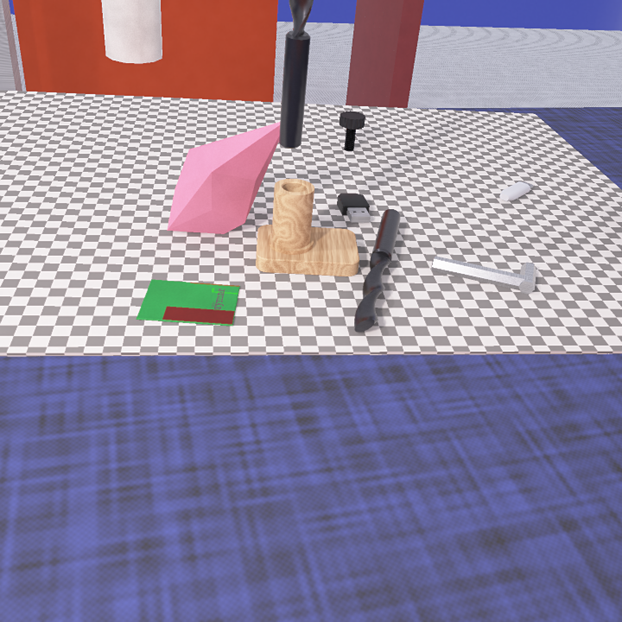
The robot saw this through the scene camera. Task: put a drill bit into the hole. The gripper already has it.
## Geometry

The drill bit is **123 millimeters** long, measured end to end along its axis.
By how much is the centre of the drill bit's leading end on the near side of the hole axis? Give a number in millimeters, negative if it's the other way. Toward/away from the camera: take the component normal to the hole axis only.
1
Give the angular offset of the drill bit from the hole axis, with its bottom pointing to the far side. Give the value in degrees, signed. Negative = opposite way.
4
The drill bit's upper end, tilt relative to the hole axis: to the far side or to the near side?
near side
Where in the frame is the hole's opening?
[294, 186]
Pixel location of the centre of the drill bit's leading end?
[289, 144]
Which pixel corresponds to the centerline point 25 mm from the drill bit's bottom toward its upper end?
[293, 97]
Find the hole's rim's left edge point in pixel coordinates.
[282, 185]
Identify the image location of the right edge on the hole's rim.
[306, 187]
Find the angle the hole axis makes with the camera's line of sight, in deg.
66
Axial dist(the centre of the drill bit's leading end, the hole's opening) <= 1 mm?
no
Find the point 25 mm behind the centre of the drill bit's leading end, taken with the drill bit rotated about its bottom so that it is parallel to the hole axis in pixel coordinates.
[293, 95]
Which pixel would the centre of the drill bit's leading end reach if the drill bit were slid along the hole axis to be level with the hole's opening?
[287, 186]
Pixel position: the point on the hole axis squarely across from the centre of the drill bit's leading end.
[297, 145]
